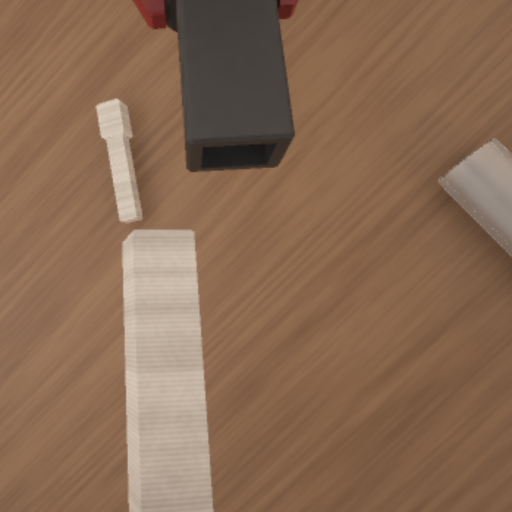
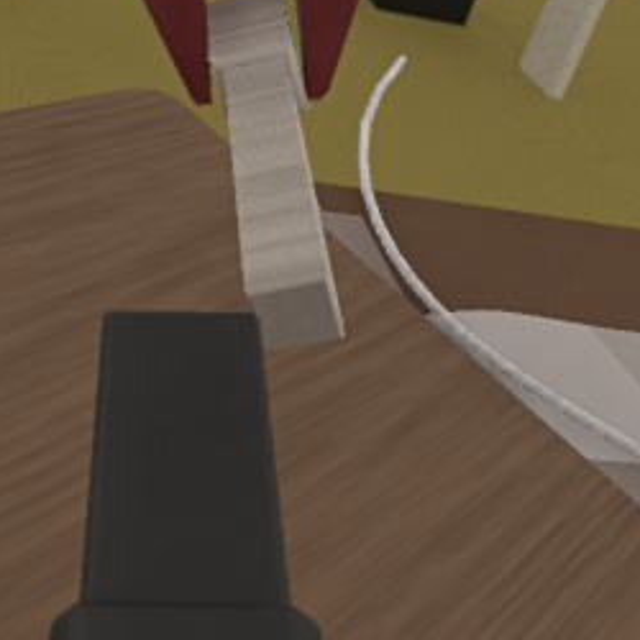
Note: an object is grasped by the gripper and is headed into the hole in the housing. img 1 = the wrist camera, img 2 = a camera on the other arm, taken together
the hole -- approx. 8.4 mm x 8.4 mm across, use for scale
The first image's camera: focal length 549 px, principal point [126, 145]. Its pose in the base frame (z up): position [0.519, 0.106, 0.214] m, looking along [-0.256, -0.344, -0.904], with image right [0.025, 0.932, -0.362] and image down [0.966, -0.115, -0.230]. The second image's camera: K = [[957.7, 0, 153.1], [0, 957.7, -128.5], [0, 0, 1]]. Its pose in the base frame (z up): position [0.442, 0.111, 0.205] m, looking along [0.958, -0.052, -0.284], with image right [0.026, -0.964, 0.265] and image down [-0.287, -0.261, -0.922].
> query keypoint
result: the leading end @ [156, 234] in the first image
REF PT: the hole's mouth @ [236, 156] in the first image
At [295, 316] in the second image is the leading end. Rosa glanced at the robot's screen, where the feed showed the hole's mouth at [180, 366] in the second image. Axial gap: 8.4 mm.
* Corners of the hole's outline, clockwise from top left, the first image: [202, 147], [277, 142], [267, 164], [201, 168]
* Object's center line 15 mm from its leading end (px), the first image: [162, 364]
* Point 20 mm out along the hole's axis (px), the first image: [253, 330]
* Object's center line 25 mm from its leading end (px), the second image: [268, 141]
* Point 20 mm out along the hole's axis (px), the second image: [178, 195]
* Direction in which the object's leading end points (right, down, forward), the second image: [-0.02, 0.36, -0.93]
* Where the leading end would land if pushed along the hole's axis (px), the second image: [308, 400]
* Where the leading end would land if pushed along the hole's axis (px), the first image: [153, 169]

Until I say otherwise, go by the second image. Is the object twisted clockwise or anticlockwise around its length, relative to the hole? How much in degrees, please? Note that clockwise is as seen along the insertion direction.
16° clockwise

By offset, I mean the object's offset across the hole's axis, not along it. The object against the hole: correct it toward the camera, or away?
toward the camera

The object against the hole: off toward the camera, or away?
away

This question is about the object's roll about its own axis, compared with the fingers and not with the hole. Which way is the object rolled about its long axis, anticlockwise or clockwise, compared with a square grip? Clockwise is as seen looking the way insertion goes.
Clockwise
